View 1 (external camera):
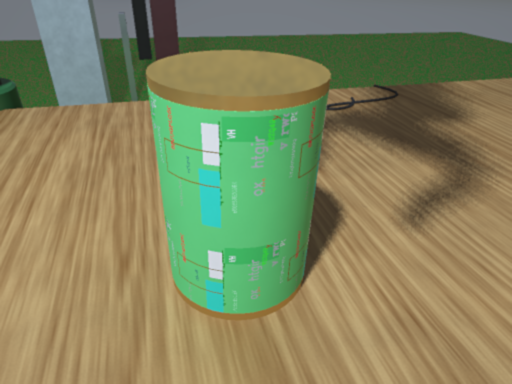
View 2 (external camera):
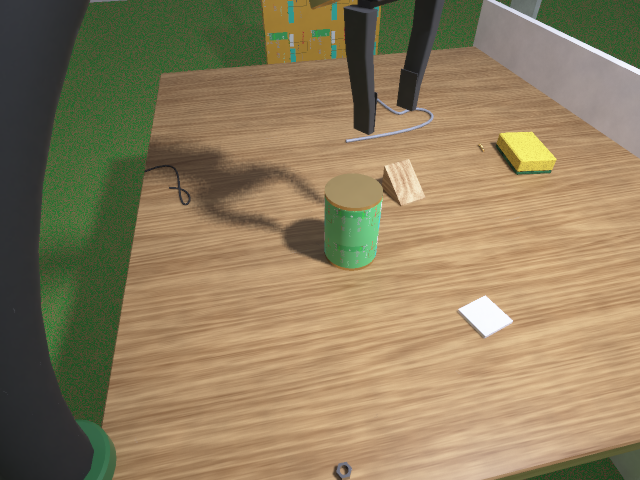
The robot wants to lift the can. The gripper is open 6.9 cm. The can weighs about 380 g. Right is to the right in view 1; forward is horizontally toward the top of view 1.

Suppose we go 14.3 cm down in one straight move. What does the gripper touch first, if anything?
The can
